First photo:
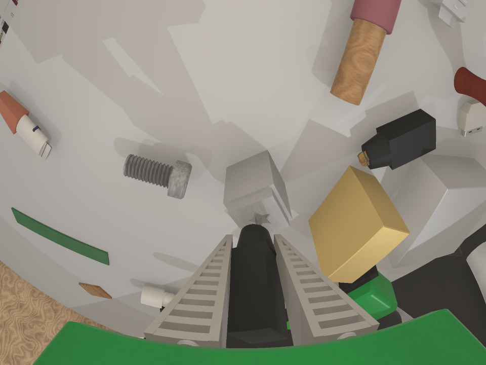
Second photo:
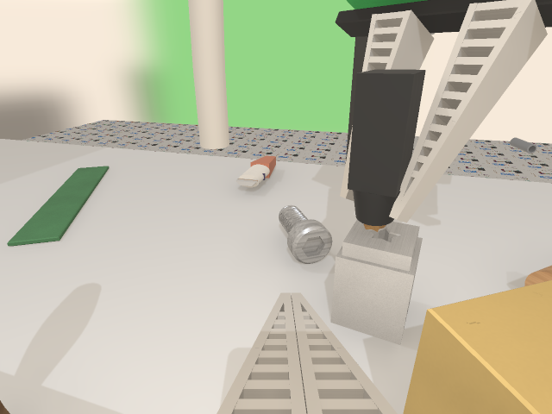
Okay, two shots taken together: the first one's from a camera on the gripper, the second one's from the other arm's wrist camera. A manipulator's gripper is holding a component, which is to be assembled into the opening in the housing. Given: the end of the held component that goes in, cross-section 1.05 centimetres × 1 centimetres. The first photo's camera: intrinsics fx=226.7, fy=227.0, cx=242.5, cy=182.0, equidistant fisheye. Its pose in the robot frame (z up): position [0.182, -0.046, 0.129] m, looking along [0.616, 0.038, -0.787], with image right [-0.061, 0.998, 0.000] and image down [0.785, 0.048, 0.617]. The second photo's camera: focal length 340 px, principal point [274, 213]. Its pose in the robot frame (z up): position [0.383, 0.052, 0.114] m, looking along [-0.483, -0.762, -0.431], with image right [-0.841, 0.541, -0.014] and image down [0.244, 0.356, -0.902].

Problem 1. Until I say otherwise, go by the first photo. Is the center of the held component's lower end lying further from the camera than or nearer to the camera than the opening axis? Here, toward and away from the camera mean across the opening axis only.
further
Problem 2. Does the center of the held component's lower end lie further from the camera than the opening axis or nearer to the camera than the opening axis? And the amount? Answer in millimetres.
3 mm further
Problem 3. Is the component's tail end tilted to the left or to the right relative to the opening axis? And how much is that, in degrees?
0 degrees
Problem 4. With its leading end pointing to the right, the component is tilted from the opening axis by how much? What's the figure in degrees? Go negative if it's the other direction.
0
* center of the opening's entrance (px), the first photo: [260, 220]
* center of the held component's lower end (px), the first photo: [254, 227]
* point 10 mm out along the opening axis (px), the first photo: [260, 234]
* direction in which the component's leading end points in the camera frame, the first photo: [0.00, -0.62, 0.79]
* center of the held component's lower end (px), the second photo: [373, 227]
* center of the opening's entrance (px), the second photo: [382, 233]
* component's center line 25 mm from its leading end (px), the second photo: [380, 171]
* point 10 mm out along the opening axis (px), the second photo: [385, 212]
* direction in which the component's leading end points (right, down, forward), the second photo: [0.01, 0.90, 0.43]
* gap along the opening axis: 3 mm
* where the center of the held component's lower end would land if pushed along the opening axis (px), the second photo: [372, 233]
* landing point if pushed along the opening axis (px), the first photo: [254, 223]
